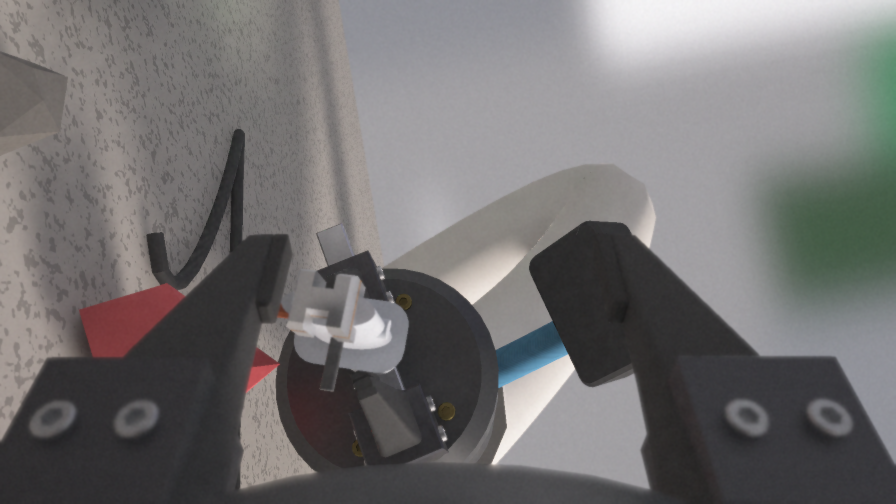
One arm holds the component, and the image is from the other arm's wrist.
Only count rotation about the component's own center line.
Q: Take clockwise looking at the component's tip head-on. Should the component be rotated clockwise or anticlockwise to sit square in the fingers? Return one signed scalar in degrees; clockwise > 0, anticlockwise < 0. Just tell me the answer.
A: -30.9

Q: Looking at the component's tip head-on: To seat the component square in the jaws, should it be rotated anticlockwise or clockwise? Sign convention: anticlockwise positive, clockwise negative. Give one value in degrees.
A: 30.9

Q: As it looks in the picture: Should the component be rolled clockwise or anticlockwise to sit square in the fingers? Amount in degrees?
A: Anticlockwise, 30.9 deg
